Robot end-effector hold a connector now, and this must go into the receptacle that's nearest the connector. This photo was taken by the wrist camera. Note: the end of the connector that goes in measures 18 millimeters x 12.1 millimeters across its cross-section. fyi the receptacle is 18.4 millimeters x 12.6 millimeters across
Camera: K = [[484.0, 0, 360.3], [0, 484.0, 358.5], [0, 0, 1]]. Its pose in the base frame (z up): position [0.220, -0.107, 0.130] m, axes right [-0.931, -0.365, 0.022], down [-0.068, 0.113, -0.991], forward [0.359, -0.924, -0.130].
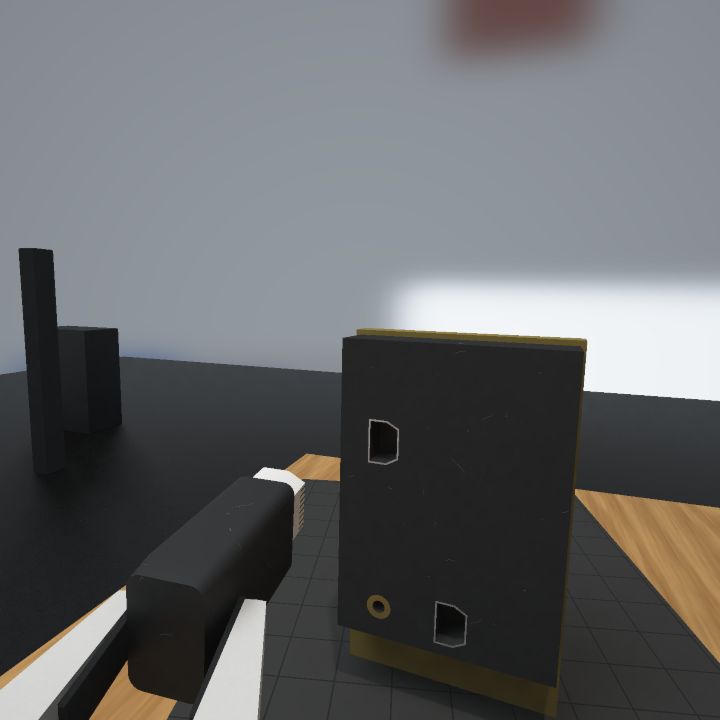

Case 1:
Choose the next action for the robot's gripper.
Swing the connector's tail end 9 deg to the left, pivoting on its tip. Roll it 3 deg anticlockwise, as seen from its tail end. Shift the connector 0.8 mm to the right and 7.0 mm toward the bottom of the picture. Then push it straight in.
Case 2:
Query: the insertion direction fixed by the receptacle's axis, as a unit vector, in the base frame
[0.00, -1.00, 0.00]
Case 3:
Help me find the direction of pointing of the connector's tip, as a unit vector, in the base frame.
[0.16, -0.99, 0.03]
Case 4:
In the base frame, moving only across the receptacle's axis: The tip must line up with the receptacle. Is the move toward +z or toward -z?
-z
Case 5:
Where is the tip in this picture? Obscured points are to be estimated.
(283, 500)
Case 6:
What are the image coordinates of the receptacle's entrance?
(383, 442)
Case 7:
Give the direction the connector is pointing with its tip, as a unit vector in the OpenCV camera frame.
[0.21, -0.15, 0.96]
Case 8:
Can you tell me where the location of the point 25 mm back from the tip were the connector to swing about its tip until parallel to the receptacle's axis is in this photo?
(228, 542)
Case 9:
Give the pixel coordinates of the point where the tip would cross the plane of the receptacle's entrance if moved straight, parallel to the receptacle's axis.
(381, 427)
